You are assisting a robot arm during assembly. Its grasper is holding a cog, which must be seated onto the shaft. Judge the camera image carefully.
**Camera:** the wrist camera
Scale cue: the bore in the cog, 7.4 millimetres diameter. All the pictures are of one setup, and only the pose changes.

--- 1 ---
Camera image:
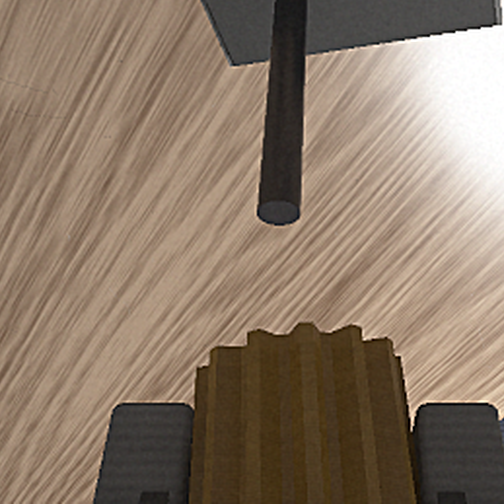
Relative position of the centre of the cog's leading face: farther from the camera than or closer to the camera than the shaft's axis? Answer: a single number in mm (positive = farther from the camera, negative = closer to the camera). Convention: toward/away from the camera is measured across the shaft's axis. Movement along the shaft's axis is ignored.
0.2

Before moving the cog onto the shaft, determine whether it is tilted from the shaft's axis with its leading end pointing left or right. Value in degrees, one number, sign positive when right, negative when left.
-5

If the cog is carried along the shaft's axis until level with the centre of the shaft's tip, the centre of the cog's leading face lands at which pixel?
(303, 215)

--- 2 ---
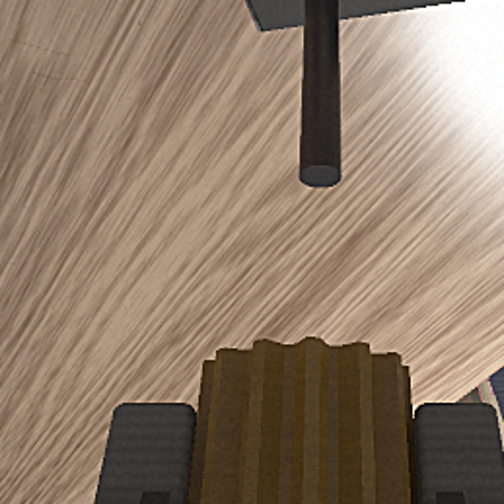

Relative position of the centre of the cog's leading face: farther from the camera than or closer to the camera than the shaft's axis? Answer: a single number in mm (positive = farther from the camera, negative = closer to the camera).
0.7

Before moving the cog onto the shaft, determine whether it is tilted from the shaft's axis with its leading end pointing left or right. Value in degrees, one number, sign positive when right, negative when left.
0

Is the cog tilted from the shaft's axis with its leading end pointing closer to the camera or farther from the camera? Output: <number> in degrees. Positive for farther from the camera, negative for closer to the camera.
-4

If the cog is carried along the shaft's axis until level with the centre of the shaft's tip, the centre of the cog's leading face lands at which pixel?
(310, 178)

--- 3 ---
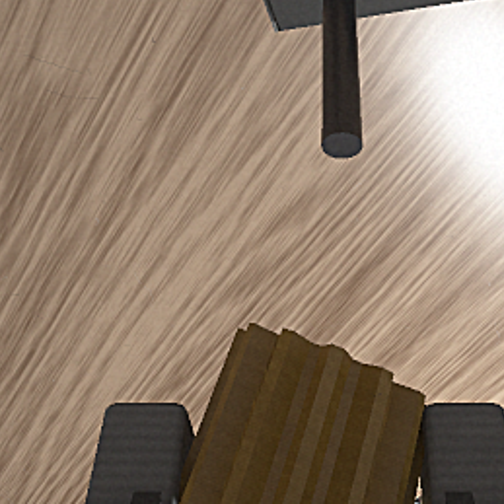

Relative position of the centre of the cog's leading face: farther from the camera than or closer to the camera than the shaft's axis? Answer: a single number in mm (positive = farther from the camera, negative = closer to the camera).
2.3

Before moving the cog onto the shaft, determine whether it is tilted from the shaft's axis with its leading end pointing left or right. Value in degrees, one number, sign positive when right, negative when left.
19

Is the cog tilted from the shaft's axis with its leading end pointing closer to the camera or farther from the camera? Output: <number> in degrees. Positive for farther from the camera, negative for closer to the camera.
-10

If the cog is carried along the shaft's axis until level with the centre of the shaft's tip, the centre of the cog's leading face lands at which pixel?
(331, 154)

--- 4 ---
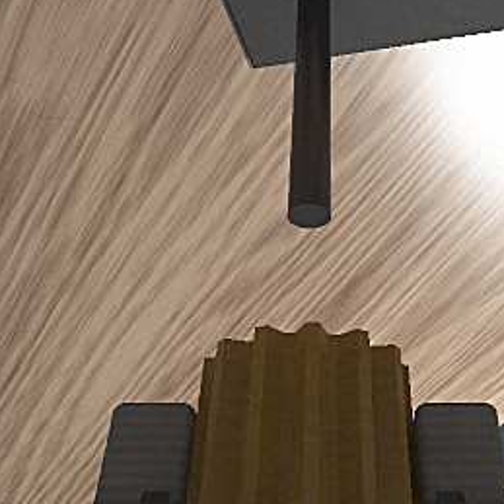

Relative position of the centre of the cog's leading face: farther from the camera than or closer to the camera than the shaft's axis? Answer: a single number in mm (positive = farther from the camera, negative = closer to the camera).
0.0

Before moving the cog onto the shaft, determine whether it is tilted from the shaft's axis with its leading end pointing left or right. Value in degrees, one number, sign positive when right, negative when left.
0

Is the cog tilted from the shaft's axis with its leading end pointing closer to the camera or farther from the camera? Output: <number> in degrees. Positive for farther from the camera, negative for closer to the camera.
0

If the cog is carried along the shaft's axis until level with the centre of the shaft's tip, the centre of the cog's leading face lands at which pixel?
(309, 216)

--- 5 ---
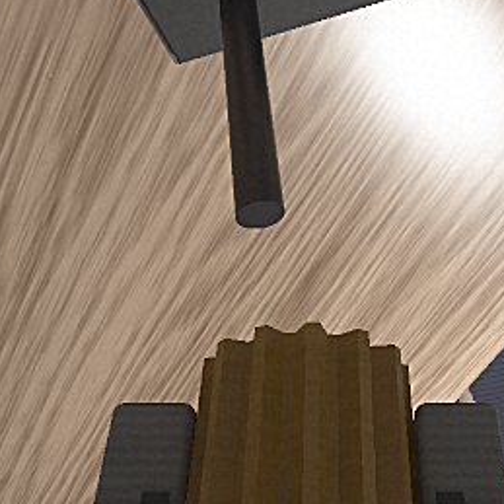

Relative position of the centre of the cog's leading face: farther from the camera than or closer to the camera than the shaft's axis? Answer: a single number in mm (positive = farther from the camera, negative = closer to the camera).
11.8

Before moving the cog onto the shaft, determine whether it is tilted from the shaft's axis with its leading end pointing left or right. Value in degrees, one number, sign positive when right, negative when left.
10

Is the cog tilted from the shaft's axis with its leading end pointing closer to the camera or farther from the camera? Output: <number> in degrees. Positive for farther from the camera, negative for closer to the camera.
1

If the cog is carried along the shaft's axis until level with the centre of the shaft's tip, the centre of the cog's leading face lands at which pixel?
(290, 252)

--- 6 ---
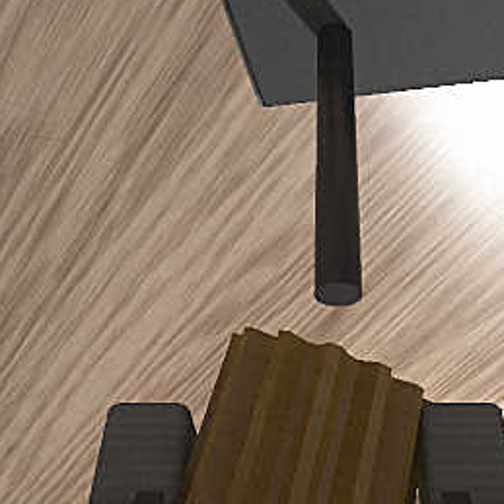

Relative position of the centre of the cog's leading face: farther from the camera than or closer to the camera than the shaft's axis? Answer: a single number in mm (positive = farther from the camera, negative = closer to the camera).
0.2

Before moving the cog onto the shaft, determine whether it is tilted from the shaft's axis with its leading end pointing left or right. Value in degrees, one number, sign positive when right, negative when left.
16

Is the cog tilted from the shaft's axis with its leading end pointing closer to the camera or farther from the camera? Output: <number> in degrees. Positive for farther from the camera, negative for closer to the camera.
-9

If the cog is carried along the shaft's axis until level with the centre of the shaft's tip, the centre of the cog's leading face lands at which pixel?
(328, 295)

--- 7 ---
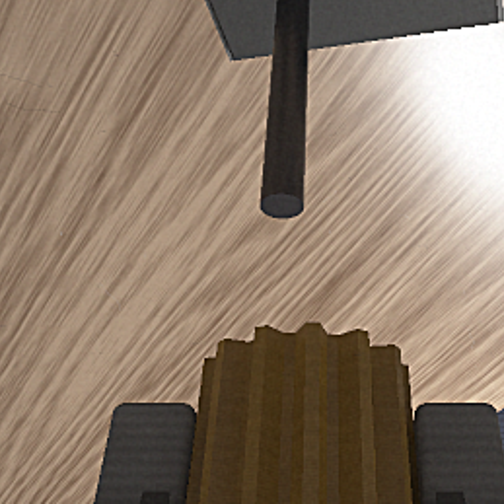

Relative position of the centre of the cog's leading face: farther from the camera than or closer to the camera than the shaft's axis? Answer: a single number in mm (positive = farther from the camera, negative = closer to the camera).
1.5

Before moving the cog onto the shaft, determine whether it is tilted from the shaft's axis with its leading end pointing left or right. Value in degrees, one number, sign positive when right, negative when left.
0

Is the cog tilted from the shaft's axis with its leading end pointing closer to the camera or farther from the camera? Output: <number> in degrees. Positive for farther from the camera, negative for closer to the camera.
0

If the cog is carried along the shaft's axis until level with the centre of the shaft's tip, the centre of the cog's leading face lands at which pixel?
(309, 212)

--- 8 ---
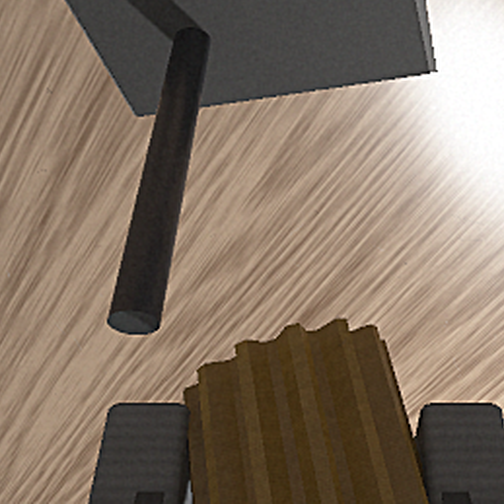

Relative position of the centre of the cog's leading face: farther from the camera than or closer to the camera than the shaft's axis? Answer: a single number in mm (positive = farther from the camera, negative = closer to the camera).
2.6

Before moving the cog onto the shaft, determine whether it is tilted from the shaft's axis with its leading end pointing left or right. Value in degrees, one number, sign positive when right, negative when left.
-14

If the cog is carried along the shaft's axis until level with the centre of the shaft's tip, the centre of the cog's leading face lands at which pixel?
(288, 342)
